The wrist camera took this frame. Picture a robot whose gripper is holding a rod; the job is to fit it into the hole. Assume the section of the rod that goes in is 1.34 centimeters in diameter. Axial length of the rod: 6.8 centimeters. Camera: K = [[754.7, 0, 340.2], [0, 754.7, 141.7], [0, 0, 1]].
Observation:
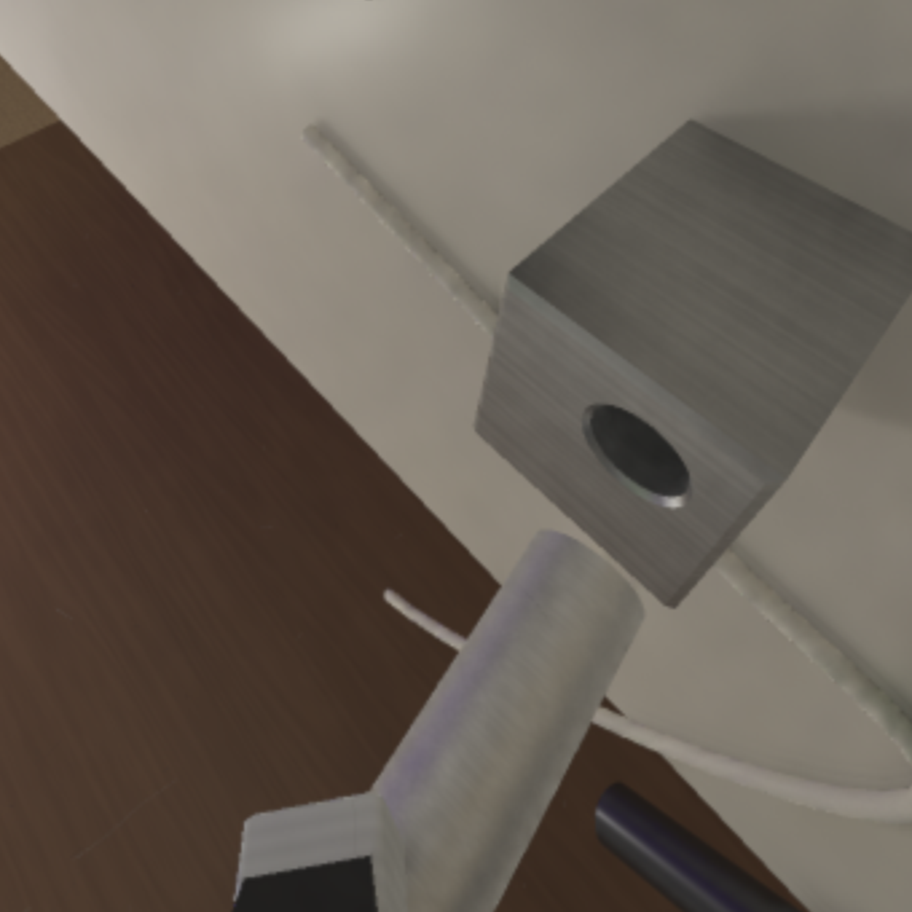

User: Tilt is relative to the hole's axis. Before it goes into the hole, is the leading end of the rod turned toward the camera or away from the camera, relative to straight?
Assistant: toward
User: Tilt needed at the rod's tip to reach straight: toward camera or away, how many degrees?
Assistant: Away, 2°
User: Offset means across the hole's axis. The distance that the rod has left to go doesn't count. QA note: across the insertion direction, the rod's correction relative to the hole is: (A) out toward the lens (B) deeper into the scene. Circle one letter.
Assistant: B
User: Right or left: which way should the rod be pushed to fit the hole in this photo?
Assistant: It should be pushed to the left.
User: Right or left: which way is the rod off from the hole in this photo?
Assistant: It's off to the right.
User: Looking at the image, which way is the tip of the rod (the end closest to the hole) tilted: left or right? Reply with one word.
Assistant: left
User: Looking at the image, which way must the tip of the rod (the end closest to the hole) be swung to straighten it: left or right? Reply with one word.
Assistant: right
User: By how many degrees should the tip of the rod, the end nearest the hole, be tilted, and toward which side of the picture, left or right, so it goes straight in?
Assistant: 7° to the right
